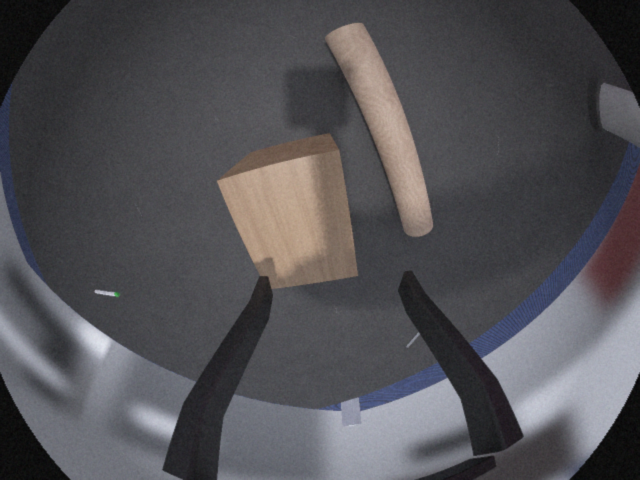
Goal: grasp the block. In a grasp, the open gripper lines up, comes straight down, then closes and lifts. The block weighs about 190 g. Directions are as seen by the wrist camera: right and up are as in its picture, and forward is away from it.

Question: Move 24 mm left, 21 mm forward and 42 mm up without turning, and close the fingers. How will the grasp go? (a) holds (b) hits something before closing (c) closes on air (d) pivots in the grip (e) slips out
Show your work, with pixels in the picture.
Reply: Open fingertips: [243, 215] and [354, 211]
Their height above the table: 41 mm
Way in: clear.
The fingers overlap it by 24 mm from their tips.
Width at the pads: 65 mm
Once gripped, the pads press on it about 10° from head-on.
Weight: about 190 g
Center of mass: [298, 207], 1 mm horizontally from the middle of where it's gripped
The pads can hold that.
Answer: a

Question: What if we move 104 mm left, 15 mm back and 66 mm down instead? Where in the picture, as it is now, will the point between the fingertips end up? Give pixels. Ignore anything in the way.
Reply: [177, 376]

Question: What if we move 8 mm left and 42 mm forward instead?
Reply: [321, 273]

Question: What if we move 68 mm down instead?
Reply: [335, 386]

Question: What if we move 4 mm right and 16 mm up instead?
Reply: [345, 256]

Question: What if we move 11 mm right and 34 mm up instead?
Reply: [357, 223]

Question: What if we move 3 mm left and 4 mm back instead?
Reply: [332, 287]

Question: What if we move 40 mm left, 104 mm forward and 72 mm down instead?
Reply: [291, 328]

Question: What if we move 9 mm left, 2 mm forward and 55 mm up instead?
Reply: [321, 185]
